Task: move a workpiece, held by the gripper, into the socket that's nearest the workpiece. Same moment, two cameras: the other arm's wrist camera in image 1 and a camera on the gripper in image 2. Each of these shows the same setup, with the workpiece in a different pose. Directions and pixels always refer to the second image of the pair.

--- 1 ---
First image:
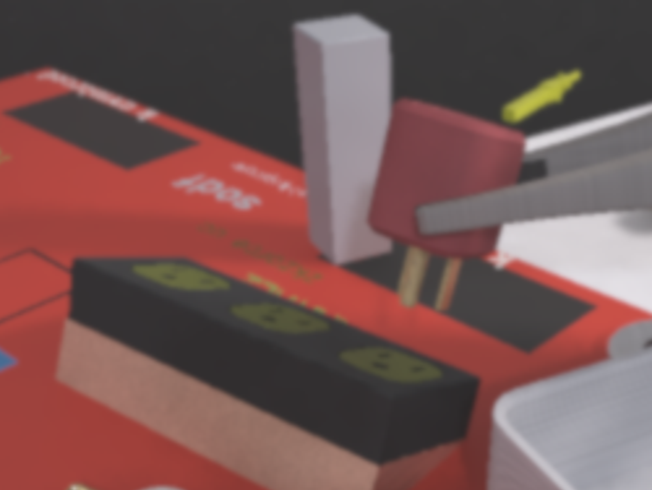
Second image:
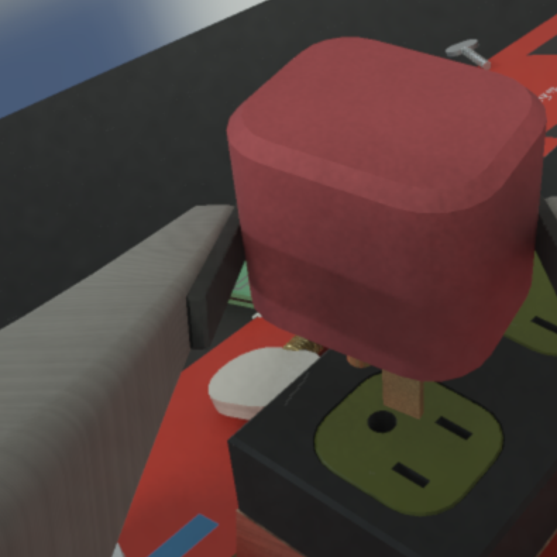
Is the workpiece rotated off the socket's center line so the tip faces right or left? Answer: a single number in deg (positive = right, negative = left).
0
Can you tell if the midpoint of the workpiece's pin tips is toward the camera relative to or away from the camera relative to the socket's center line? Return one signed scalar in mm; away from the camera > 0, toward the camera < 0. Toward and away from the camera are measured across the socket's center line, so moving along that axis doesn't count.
-2.8
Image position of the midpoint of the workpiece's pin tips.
(393,371)

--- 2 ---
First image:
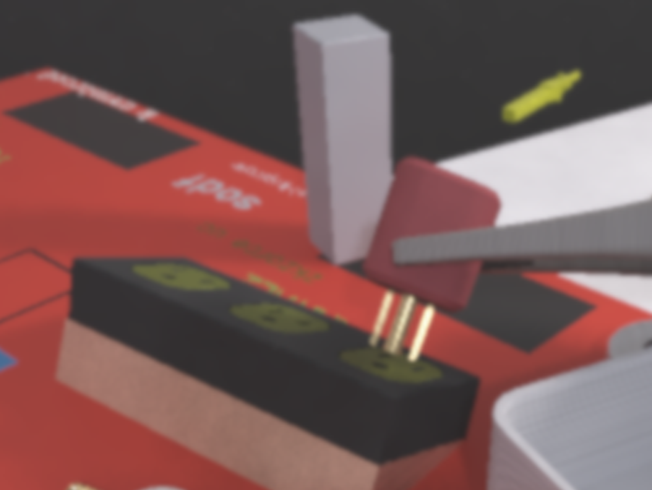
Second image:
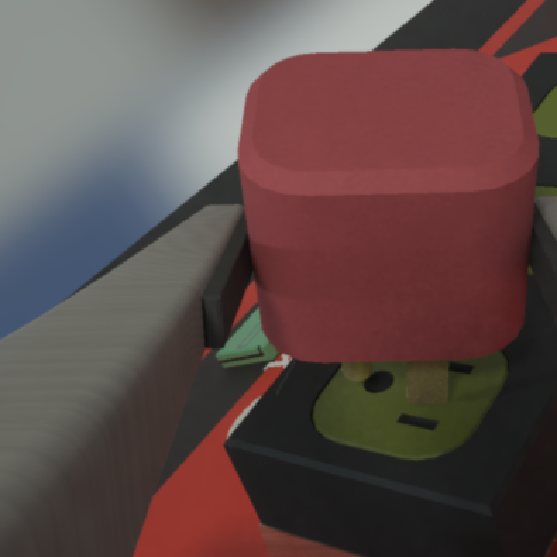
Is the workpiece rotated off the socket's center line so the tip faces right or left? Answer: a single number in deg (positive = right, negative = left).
-12
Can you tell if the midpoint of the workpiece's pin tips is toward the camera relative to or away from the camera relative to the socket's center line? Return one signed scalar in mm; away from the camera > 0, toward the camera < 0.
0.9
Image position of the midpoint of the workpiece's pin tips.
(393,371)

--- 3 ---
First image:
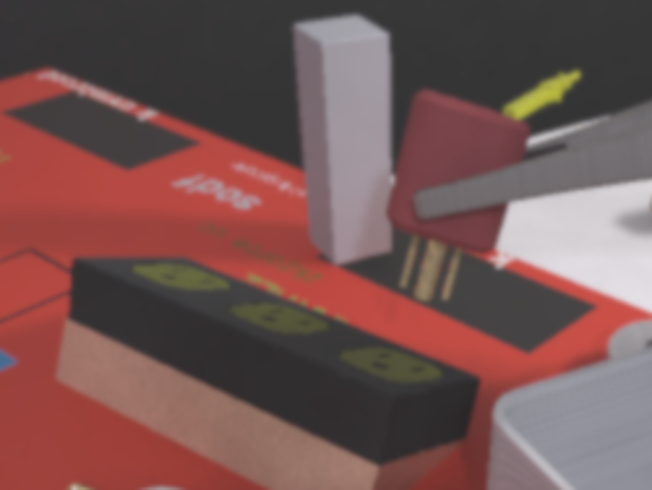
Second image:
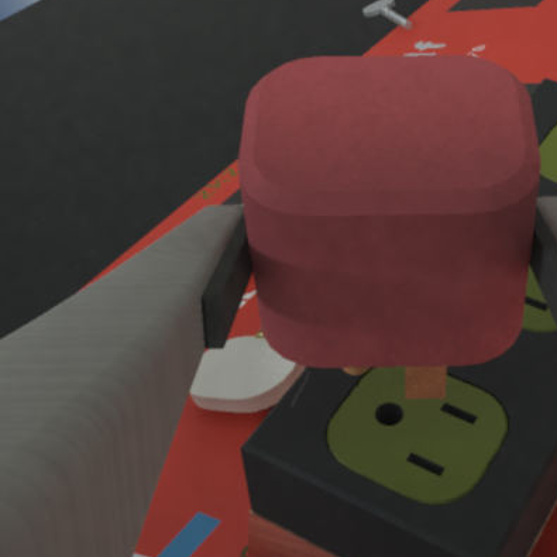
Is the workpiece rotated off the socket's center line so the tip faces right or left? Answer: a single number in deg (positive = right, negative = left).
0
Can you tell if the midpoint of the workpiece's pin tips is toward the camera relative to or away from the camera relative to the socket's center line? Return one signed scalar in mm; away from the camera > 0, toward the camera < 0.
-4.8
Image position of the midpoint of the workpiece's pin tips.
(392,364)

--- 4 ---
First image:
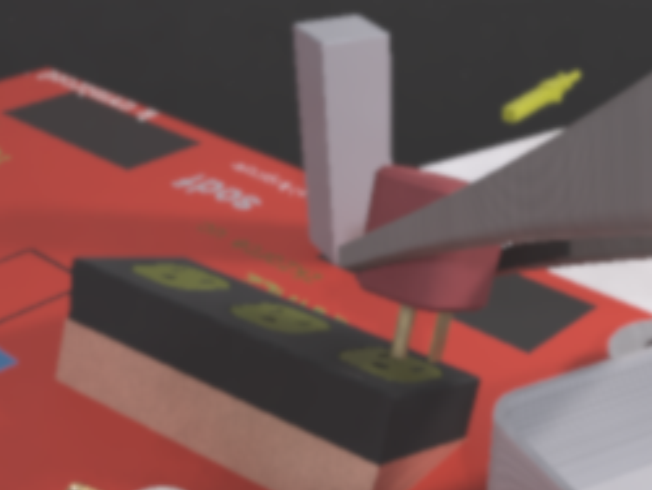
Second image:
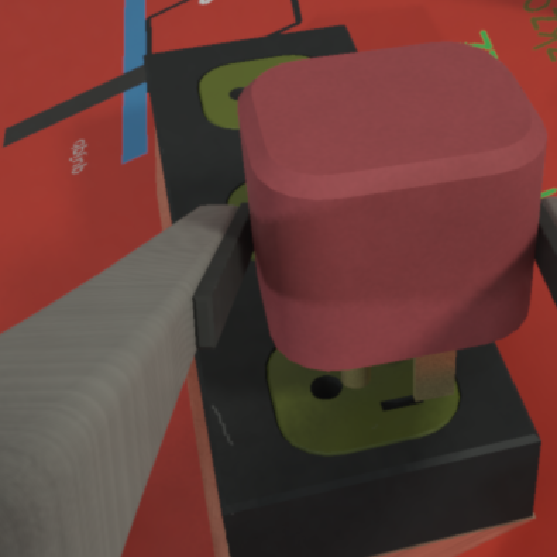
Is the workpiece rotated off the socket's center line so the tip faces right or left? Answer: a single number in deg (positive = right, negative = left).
-1
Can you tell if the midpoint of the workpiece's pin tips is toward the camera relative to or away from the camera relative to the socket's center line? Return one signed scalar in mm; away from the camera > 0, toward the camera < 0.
-1.4
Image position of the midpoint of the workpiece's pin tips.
(392,372)

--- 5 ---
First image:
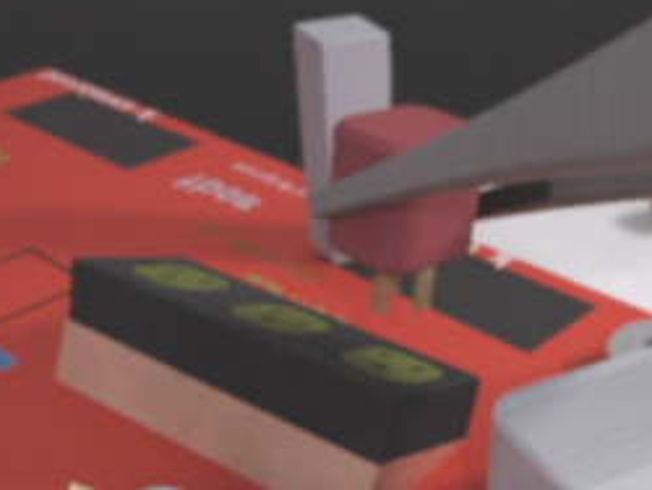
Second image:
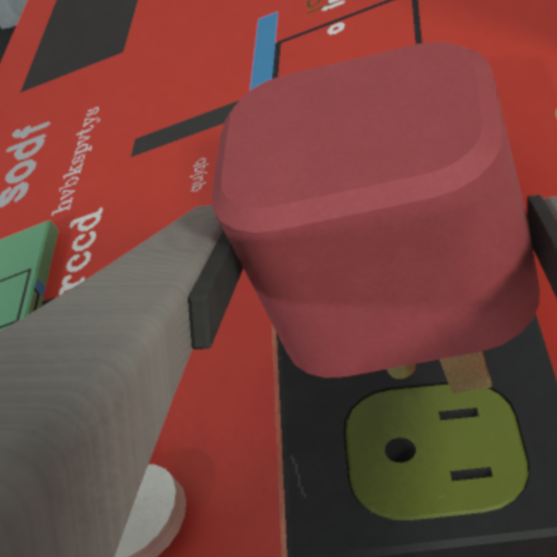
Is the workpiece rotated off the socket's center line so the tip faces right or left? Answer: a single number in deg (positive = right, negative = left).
13
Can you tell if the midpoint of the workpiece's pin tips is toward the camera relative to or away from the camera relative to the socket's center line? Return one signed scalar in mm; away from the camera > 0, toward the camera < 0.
4.3
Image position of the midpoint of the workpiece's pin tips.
(437,362)

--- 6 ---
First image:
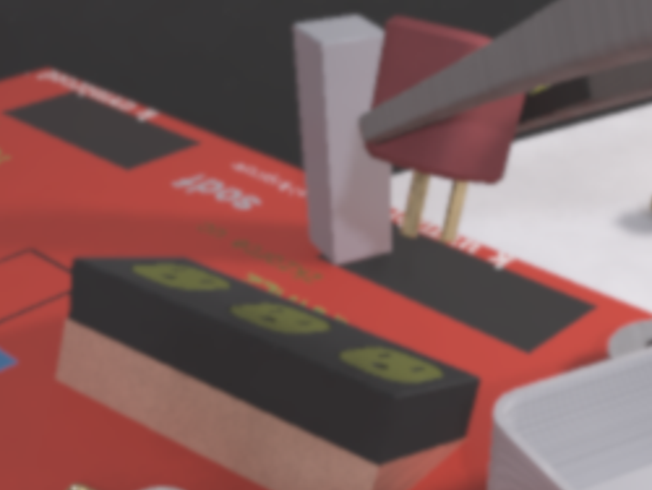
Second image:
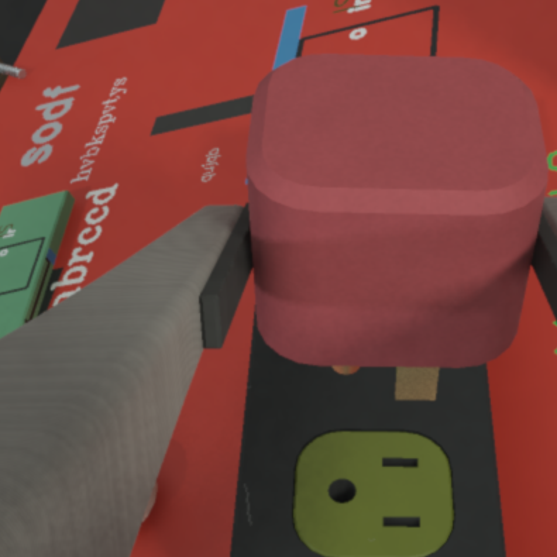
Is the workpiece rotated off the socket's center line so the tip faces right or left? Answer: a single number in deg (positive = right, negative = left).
0
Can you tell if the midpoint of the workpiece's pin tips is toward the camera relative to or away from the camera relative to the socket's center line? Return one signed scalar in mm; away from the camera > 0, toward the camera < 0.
0.0
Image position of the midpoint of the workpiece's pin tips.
(382,365)
